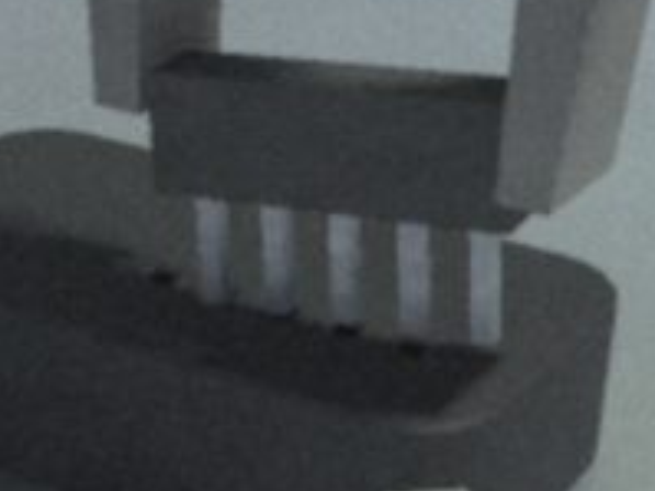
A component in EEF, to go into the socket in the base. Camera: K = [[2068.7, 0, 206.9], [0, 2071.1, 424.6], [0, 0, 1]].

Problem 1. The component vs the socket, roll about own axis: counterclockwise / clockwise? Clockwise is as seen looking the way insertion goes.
counterclockwise
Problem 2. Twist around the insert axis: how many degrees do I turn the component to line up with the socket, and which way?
4°, clockwise
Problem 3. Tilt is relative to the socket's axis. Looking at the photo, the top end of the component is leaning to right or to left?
left
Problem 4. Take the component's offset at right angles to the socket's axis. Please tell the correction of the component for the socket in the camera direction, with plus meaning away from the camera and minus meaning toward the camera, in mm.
+6.5 mm
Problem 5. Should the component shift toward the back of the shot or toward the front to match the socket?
Toward the back
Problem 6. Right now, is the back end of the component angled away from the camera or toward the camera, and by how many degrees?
Away from the camera, 2 degrees
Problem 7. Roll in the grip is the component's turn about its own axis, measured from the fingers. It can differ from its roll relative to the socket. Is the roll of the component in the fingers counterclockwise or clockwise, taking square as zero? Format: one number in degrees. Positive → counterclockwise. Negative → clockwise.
4
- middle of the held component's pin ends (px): (347, 319)
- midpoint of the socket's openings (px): (280, 308)
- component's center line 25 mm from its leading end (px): (339, 97)
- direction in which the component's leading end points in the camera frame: [0.06, 0.90, 0.43]
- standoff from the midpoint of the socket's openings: 0.0022 m
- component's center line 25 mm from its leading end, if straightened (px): (362, 100)
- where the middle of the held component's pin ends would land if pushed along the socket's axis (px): (345, 337)
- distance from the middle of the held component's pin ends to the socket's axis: 0.0099 m
